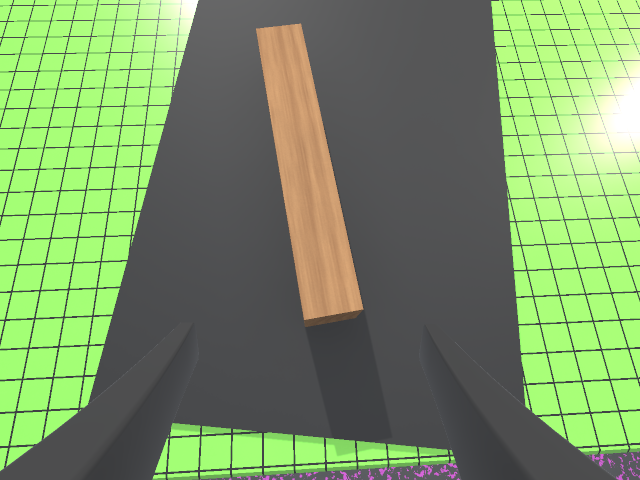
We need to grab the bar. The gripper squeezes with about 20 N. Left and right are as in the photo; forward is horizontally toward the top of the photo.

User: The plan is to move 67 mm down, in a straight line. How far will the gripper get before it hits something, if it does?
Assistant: About 61 mm

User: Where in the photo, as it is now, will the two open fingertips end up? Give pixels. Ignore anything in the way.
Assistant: (233, 349) and (385, 350)

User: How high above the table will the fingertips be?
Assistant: -2 mm

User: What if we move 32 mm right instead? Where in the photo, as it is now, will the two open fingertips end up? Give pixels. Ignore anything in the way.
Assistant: (285, 339) and (506, 341)

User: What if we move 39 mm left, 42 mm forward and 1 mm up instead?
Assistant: (107, 227) and (313, 230)

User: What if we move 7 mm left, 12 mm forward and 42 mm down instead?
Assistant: (211, 320) and (380, 321)

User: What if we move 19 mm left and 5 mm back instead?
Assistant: (141, 354) and (369, 355)
